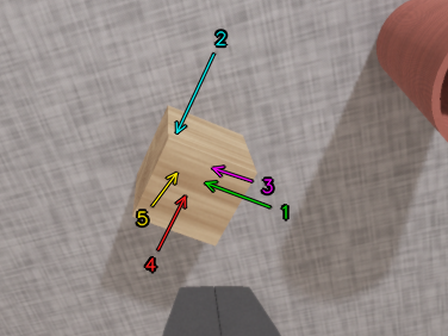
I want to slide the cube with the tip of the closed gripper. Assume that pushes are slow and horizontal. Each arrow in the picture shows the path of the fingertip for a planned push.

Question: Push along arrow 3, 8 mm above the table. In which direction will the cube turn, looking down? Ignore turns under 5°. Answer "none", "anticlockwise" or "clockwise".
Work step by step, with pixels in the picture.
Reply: The push goes from (251, 181) to (213, 168).
In the picture, it goes mostly left.
The center of mass is at (190, 173). Projected to the push's height, it's at (189, 160).
The push's line passes through the center of mass.
Pushing left, through the center of mass, slides it with almost no turn.
Answer: none
